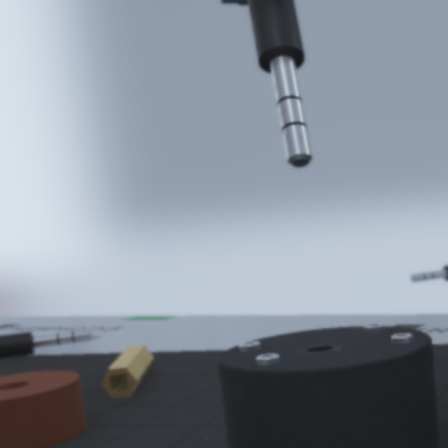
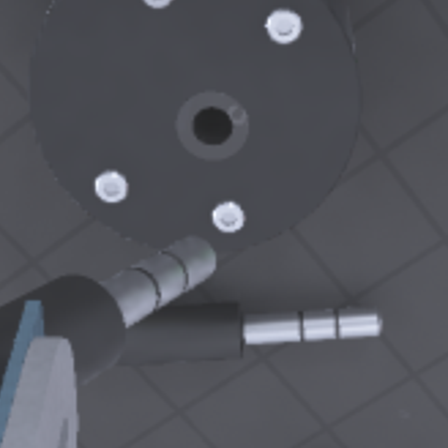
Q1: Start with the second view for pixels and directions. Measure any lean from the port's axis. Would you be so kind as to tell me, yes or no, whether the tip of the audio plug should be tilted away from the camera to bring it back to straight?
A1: No
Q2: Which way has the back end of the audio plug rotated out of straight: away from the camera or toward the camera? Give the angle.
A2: Toward the camera, 7°
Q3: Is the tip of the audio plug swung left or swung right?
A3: It's swung right.
